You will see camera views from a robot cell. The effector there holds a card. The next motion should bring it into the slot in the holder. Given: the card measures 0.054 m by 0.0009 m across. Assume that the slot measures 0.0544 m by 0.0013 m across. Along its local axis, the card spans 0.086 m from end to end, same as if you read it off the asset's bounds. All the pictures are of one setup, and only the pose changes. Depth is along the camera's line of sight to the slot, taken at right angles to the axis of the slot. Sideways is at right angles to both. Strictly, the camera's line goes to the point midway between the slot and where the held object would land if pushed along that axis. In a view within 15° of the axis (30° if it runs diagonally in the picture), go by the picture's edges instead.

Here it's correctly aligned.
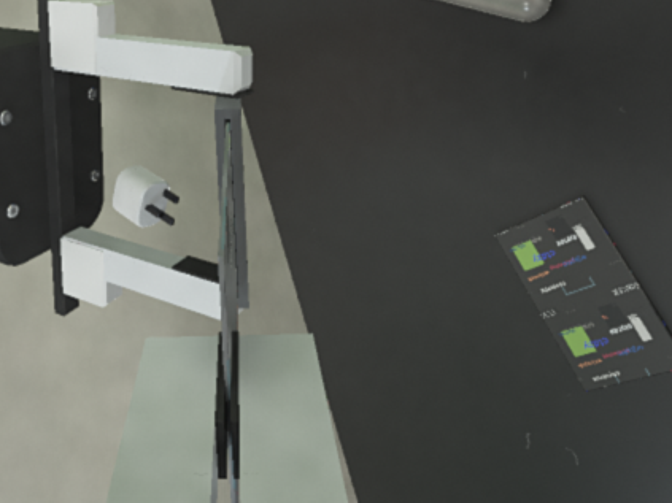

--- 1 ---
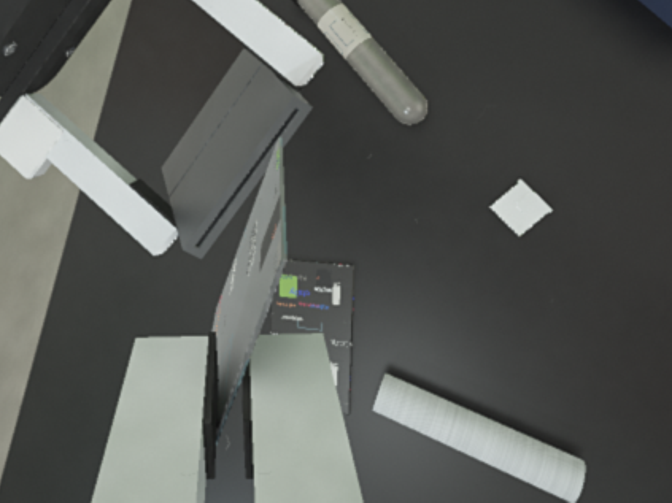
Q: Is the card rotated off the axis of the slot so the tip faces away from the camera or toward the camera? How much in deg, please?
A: 16° away
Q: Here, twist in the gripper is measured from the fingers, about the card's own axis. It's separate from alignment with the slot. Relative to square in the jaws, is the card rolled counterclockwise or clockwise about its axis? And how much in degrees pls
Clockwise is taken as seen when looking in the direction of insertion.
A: 21° clockwise
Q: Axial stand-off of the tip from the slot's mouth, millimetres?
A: 21 mm
